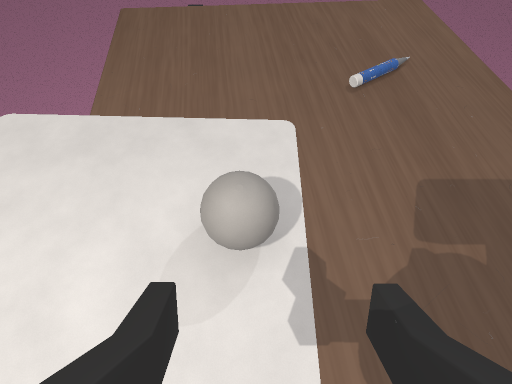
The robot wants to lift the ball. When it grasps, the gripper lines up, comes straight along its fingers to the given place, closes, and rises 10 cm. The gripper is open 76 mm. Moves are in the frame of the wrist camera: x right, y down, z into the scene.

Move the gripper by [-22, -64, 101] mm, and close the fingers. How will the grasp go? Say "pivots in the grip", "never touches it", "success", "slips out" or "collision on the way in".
slips out
